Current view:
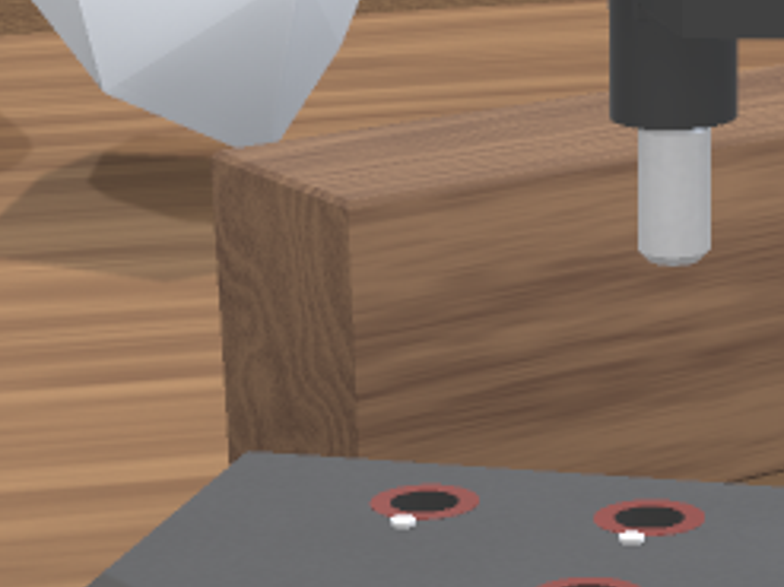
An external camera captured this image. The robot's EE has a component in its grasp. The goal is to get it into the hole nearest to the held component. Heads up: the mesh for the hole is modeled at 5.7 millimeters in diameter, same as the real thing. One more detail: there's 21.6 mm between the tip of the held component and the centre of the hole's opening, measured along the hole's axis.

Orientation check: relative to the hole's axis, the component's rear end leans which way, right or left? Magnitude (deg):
0°

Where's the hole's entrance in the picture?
(649, 517)

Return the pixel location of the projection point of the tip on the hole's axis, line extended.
(647, 253)

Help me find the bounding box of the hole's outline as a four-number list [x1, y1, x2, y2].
[613, 506, 684, 529]

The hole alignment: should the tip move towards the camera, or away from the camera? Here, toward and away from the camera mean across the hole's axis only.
away

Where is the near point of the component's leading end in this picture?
(674, 265)

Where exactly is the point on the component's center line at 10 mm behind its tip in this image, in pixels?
(673, 129)

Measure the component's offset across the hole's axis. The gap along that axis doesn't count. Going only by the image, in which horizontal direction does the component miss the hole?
Rightward

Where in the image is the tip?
(674, 259)

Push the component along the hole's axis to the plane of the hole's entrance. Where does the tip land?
(675, 525)

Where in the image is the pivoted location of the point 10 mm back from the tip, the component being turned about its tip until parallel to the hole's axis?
(673, 129)
